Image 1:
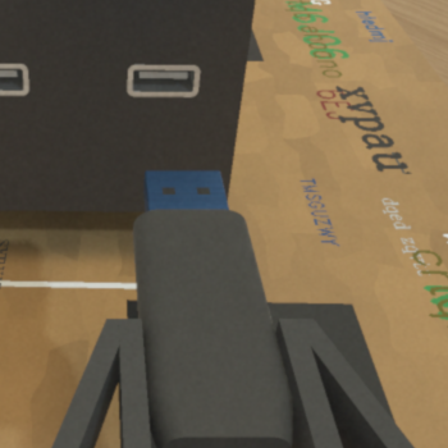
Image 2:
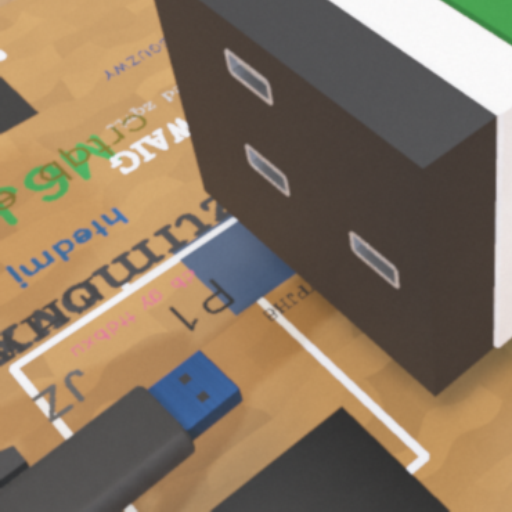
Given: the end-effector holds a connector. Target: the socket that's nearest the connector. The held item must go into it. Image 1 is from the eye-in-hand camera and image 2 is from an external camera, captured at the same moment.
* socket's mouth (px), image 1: (163, 81)
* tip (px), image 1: (181, 181)
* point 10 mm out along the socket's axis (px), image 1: (166, 104)
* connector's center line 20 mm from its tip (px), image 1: (194, 263)
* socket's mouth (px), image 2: (374, 259)
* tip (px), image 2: (221, 374)
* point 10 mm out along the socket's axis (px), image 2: (335, 288)
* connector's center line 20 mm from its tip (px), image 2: (130, 446)
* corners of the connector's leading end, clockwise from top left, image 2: (199, 348), (240, 387), (244, 401), (204, 362)
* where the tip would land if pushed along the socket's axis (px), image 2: (376, 259)
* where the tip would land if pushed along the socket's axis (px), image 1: (167, 77)
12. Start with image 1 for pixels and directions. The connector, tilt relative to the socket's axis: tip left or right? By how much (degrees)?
1° left
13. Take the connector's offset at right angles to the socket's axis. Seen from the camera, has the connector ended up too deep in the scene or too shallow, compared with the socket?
Too shallow
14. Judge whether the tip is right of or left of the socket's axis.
right
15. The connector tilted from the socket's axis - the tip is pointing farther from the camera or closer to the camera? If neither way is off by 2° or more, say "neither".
neither
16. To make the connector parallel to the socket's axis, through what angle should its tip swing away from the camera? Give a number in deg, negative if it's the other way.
1
